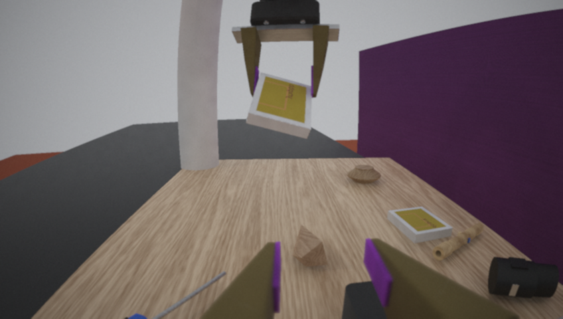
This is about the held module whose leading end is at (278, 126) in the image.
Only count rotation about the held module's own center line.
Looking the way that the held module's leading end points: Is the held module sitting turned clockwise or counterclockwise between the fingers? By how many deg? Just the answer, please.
18 deg counterclockwise
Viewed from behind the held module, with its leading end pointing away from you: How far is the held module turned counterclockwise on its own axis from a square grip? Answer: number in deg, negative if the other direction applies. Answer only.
18
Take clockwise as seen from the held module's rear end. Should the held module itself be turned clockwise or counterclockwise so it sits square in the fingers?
Clockwise
